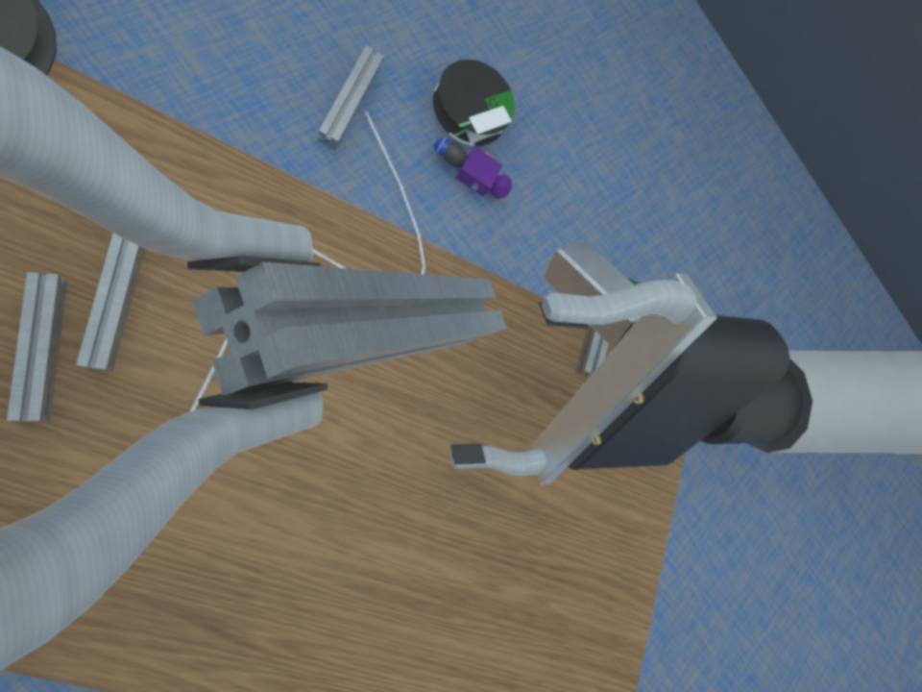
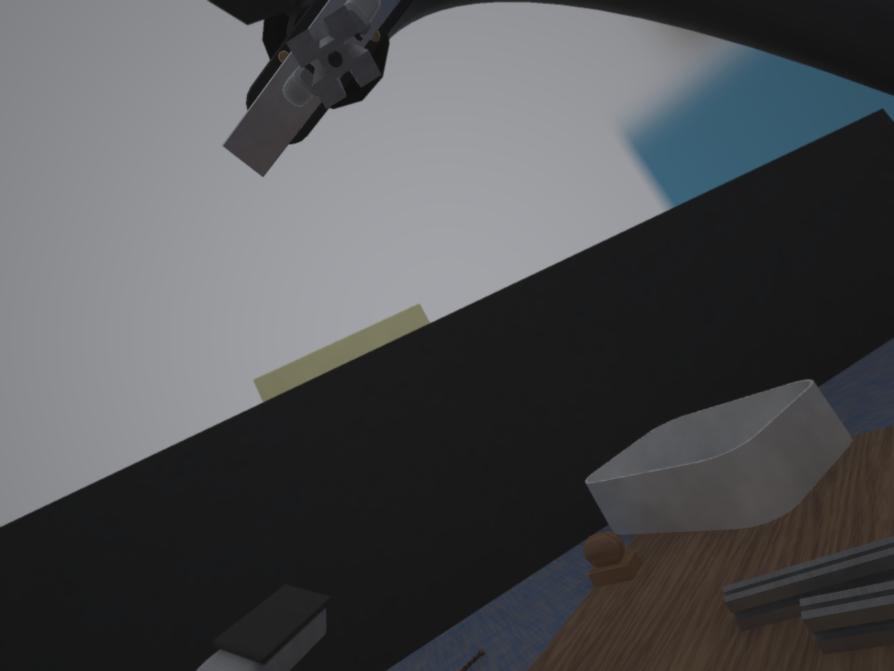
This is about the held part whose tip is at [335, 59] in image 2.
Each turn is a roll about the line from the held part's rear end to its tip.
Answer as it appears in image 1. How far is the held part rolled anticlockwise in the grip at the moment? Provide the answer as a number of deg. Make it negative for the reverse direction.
18
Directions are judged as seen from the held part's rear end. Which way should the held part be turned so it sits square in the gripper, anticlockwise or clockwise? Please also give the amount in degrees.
Clockwise, 18°
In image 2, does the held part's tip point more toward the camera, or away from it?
Toward
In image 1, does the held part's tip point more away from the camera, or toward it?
Away
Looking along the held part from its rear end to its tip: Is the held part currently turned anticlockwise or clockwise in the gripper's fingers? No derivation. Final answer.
Anticlockwise
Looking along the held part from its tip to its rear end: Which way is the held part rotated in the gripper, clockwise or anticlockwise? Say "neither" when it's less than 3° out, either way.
Clockwise
